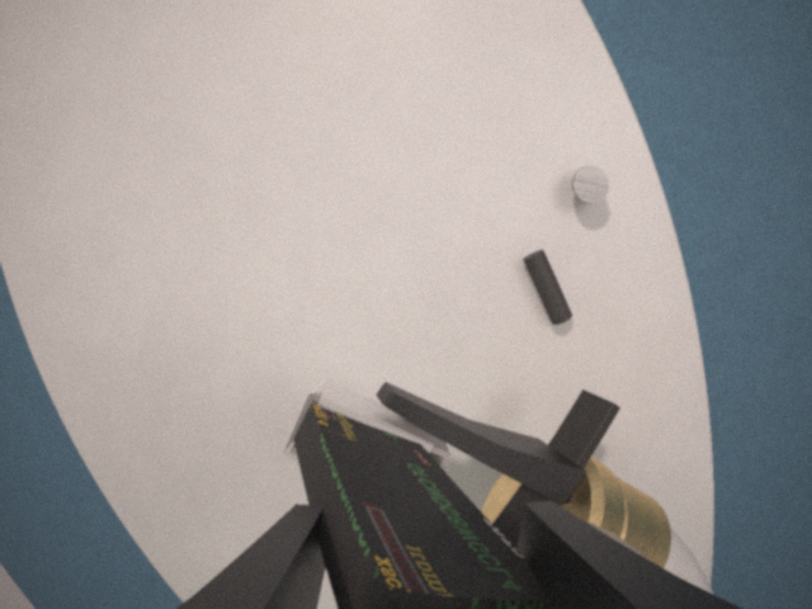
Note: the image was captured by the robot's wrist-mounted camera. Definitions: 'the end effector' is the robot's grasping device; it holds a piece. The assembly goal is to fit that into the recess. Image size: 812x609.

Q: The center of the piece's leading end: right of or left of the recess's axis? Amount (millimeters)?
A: 3.5 mm left
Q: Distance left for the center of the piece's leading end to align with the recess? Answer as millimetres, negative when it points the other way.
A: -3.5
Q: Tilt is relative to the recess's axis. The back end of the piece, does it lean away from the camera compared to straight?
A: Yes
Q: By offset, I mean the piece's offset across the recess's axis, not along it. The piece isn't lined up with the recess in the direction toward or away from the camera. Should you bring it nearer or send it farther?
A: Farther
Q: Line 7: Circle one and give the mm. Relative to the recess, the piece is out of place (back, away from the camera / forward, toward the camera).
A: Forward, toward the camera, 6.8 mm
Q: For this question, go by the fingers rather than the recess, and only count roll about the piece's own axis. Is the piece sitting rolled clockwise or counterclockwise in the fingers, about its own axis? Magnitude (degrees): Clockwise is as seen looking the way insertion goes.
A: 27 degrees clockwise
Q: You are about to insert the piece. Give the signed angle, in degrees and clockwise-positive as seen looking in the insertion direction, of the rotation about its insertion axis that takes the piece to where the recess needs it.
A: -2°
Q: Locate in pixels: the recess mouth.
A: x=366, y=457
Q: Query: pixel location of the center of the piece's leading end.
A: x=358, y=441
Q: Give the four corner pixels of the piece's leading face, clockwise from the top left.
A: x=312, y=405, x=415, y=444, x=400, y=471, x=297, y=436
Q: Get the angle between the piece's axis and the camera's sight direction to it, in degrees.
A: 29
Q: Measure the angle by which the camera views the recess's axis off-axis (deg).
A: 20
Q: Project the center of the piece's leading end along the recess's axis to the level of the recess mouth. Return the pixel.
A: x=360, y=435
